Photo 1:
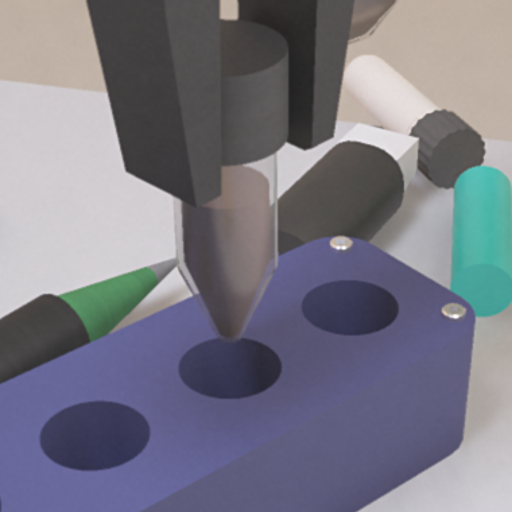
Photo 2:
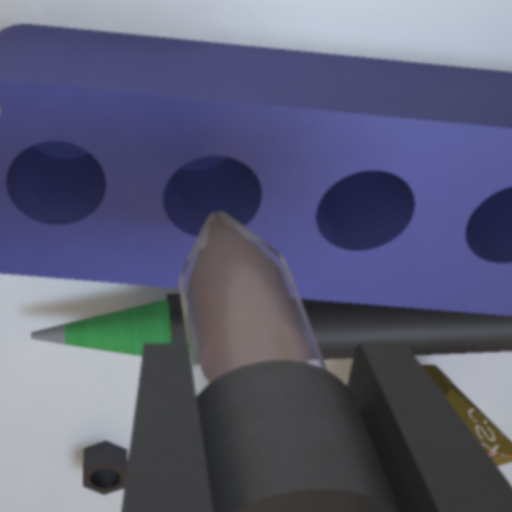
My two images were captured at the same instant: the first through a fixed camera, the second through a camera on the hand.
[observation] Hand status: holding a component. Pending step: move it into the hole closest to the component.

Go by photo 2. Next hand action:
It's lined up and straight, so push it straight in.
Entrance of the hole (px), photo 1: x=230, y=367
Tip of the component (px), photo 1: x=229, y=335
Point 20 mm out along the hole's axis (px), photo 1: x=227, y=270
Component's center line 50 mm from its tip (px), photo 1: x=221, y=64
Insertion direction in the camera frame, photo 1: [-0.01, 0.78, 0.62]
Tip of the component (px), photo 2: x=218, y=221
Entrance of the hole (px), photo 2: x=212, y=198
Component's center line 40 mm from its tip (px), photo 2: x=274, y=434
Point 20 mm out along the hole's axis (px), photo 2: x=231, y=274
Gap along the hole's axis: 6.8 mm
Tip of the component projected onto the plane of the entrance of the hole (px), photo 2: x=212, y=198
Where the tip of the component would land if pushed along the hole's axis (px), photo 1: x=230, y=367
